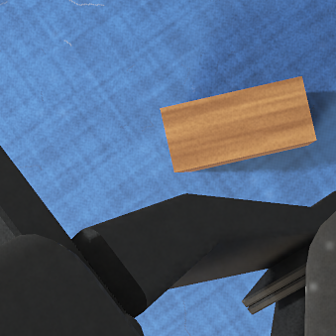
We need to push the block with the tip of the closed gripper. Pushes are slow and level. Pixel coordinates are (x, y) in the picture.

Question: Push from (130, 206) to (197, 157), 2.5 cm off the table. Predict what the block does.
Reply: It slides along with almost no turn.
